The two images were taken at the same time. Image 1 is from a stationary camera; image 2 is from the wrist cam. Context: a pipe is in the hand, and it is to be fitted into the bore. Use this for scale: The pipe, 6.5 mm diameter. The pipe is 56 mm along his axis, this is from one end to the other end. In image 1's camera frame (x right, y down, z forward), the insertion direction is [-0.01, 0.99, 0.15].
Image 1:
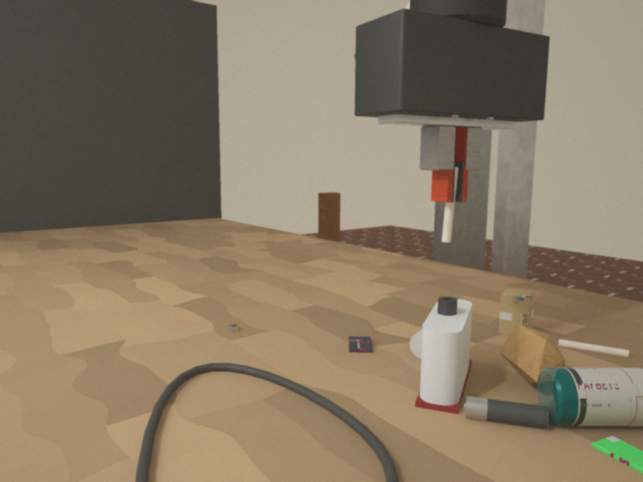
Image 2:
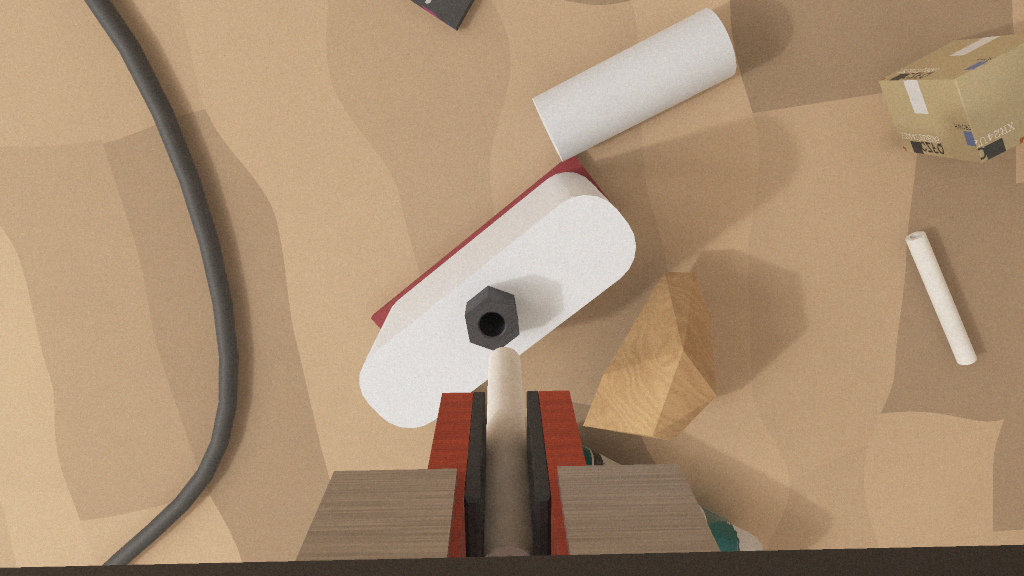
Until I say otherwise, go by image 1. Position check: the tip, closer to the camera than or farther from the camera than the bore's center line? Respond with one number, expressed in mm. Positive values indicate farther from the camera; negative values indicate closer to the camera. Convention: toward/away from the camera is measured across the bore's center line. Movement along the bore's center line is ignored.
+7.6
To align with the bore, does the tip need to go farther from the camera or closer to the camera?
Closer
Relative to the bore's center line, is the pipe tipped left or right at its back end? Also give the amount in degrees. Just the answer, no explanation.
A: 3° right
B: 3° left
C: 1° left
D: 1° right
A
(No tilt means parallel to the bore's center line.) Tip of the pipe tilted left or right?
Left
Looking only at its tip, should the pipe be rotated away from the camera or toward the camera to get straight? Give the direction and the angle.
Toward the camera, 3°
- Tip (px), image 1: x=446, y=241
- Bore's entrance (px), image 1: x=447, y=298
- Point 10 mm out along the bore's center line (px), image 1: x=448, y=285
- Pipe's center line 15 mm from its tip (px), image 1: x=448, y=221
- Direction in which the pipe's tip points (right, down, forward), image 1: [-0.05, 0.98, 0.21]
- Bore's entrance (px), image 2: x=492, y=325
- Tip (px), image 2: x=504, y=361
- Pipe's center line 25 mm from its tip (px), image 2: x=506, y=429
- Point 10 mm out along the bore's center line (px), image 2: x=491, y=338
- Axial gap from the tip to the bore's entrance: 42.5 mm
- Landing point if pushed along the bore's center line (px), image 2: x=503, y=298
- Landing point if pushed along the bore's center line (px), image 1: x=443, y=296
